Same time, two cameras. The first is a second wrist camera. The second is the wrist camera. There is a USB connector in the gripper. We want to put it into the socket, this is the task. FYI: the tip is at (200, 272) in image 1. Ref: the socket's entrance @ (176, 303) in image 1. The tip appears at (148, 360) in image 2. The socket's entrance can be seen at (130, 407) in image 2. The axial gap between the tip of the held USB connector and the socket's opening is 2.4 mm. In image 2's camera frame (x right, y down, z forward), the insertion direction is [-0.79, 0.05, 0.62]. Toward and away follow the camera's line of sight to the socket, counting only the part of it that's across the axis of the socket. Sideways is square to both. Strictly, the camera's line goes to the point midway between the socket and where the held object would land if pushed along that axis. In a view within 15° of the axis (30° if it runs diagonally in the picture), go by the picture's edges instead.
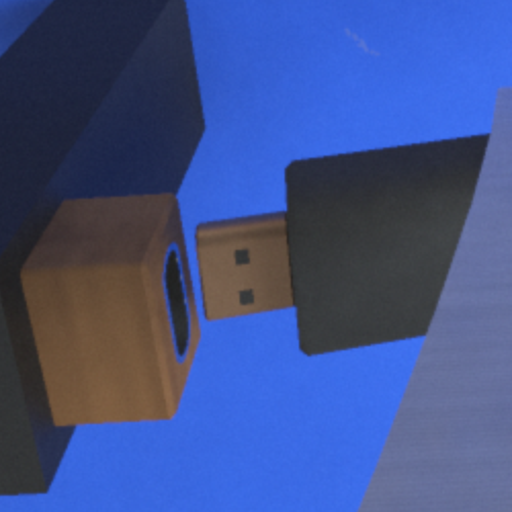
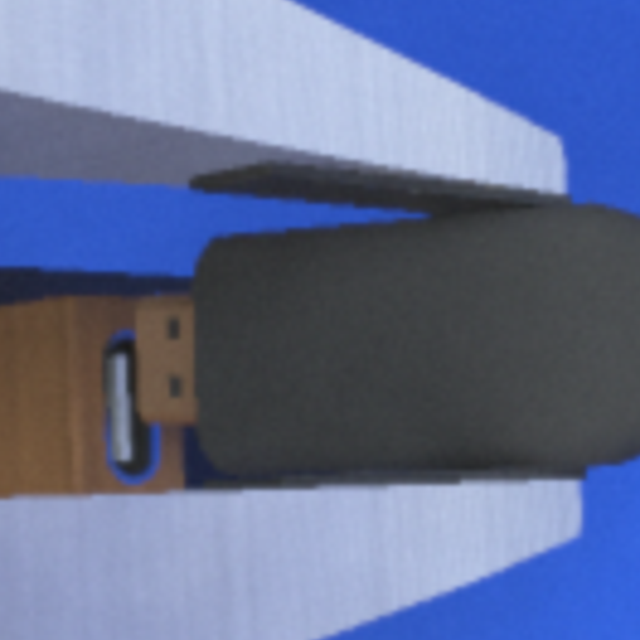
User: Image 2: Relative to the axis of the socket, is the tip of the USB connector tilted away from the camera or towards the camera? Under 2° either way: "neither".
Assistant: towards
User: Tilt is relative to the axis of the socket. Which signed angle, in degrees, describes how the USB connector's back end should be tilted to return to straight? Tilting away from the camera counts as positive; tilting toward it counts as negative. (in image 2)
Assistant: -10°
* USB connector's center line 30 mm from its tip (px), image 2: (546, 338)
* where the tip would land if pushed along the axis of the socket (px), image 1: (170, 274)
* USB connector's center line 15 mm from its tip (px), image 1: (393, 242)
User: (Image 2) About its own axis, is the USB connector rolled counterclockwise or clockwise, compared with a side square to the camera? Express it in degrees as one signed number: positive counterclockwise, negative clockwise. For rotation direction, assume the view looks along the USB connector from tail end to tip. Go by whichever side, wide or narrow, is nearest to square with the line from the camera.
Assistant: -4
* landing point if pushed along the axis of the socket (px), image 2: (125, 363)
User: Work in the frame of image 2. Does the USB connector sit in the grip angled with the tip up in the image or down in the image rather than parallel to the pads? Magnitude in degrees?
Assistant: up, 2°
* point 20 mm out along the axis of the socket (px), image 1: (431, 288)
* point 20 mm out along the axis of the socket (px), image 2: (339, 385)
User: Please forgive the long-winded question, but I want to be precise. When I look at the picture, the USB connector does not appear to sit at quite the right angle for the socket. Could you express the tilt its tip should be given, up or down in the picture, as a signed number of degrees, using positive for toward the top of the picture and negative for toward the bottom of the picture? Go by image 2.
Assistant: -3°
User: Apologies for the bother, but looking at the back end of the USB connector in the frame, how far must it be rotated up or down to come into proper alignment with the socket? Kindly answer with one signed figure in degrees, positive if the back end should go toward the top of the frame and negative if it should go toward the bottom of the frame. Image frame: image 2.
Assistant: +3°
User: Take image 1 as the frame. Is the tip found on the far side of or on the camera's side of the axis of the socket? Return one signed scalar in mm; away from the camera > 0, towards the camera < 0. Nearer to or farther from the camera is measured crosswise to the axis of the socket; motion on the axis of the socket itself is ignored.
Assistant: -2.0
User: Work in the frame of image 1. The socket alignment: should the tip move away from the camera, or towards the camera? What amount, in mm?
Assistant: away, 2.0 mm
